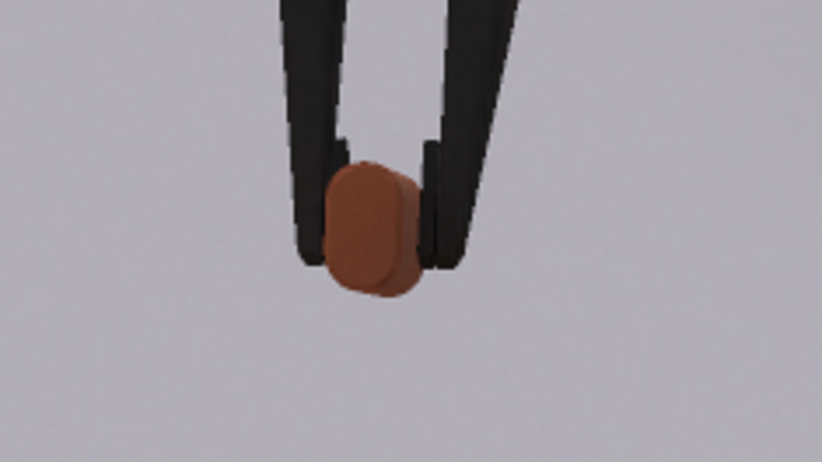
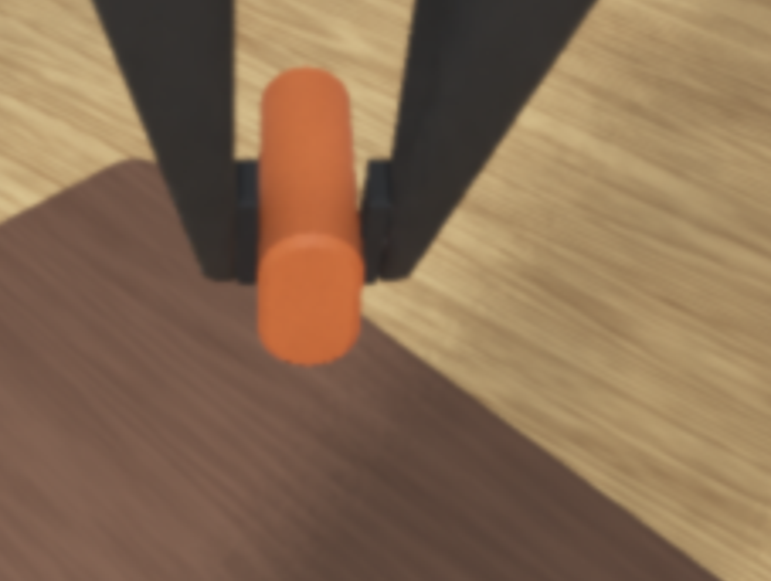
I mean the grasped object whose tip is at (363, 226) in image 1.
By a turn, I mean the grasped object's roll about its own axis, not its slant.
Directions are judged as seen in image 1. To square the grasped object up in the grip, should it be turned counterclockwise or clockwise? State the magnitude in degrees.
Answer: 0°
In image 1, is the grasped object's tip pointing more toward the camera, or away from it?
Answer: toward
